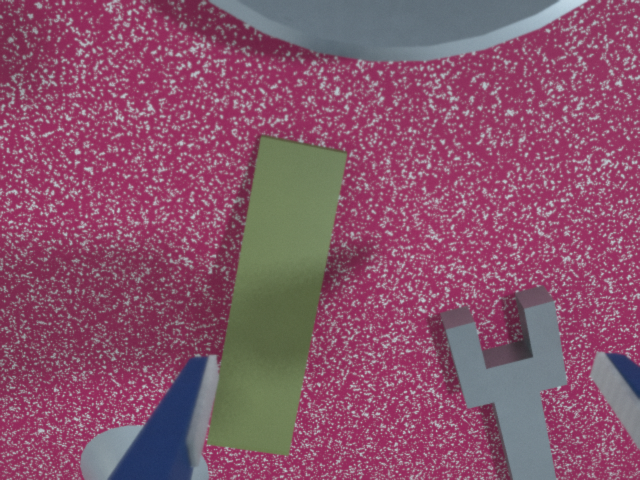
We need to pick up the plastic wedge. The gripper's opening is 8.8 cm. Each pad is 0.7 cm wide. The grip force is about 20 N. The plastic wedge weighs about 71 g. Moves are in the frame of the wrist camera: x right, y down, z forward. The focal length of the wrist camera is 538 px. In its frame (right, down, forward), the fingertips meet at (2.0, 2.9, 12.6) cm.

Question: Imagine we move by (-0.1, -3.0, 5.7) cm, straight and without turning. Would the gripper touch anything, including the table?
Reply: No.

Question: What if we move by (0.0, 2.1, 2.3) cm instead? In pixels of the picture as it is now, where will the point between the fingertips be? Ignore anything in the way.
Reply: (393, 419)
